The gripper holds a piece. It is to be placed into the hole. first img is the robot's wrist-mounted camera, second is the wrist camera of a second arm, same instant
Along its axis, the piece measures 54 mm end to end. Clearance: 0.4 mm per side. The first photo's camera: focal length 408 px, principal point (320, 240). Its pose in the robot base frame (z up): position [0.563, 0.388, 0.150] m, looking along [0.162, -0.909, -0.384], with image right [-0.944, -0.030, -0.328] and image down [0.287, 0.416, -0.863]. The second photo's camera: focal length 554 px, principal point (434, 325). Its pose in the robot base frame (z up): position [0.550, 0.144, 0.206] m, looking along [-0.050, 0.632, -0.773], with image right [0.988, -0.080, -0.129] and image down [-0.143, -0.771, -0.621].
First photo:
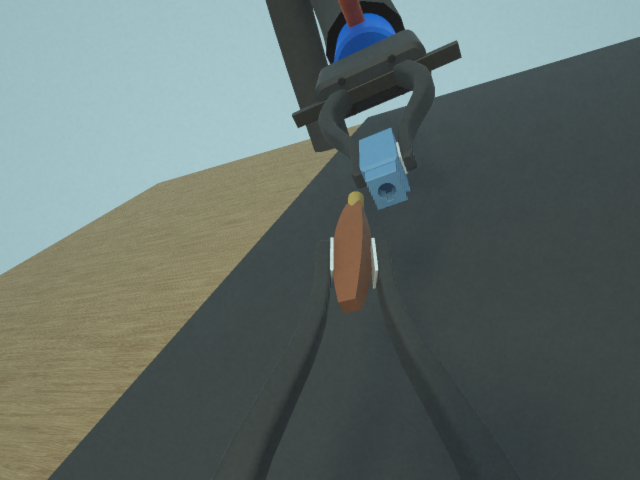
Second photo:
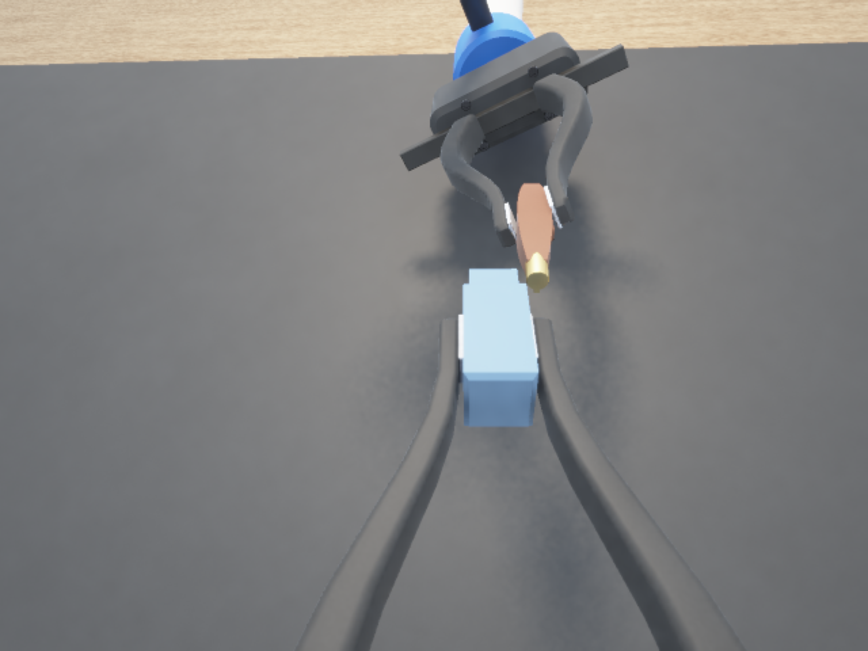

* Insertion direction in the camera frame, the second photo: [-0.04, 0.66, -0.75]
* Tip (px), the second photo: (537, 281)
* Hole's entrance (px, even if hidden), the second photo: (492, 289)

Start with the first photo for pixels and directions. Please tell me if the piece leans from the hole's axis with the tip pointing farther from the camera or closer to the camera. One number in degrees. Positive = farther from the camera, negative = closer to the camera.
-4

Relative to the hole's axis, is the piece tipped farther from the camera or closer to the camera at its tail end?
Farther

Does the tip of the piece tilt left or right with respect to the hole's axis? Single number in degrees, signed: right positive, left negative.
+3
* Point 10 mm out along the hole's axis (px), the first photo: (389, 204)
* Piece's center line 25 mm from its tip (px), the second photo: (534, 233)
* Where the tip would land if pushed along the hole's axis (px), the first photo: (356, 196)
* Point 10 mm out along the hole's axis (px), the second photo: (490, 267)
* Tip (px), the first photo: (356, 197)
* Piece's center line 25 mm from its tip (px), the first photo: (353, 239)
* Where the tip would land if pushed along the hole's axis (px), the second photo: (537, 282)

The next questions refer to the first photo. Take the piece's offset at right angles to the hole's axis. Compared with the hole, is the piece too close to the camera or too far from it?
Too far

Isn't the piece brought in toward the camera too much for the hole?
No
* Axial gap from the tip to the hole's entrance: 0.6 mm
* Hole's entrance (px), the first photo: (387, 191)
